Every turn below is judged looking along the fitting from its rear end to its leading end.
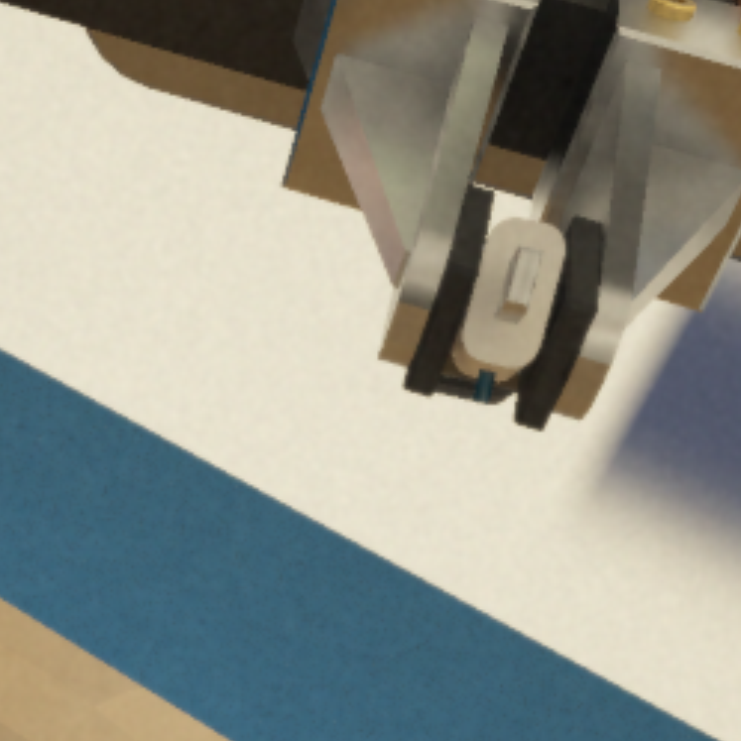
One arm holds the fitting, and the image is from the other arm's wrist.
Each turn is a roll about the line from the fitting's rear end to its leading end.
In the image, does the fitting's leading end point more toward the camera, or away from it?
toward
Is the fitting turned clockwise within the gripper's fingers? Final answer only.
yes
